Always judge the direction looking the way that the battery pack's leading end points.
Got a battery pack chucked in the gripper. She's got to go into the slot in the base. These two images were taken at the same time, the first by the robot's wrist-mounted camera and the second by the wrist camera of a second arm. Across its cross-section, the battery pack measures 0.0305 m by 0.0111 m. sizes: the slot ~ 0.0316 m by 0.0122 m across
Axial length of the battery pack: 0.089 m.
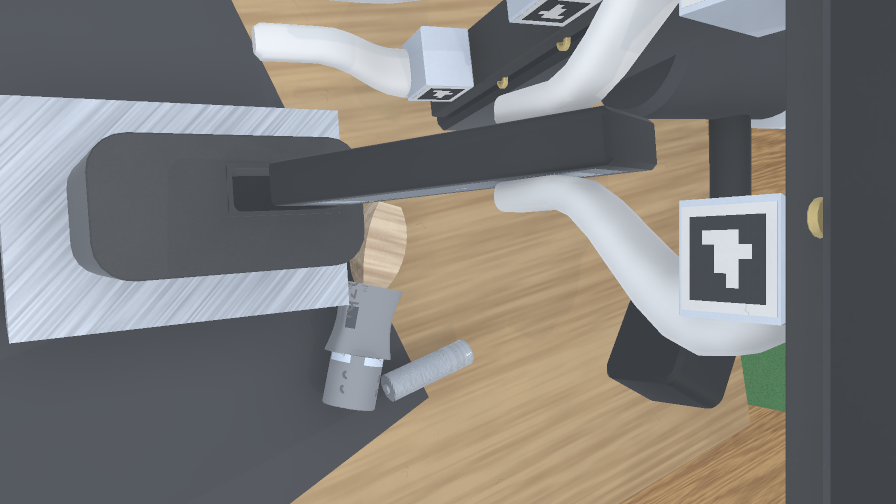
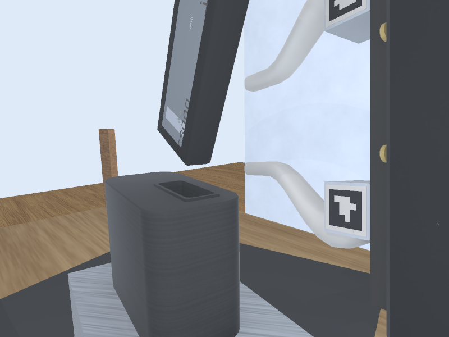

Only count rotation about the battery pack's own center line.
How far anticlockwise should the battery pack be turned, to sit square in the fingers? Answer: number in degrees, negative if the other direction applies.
-4
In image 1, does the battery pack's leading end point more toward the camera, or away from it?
Away
